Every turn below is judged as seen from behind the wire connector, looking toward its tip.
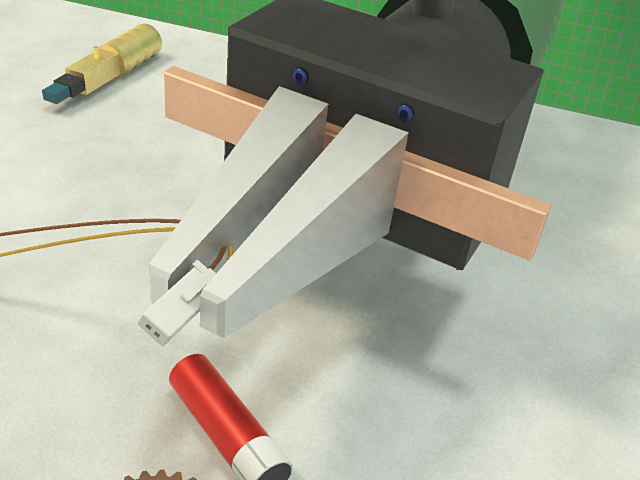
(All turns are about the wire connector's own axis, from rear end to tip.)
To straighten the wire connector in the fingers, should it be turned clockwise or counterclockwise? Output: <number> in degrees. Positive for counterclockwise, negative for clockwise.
-25

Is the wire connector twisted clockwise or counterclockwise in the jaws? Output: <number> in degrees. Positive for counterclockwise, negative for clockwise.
25
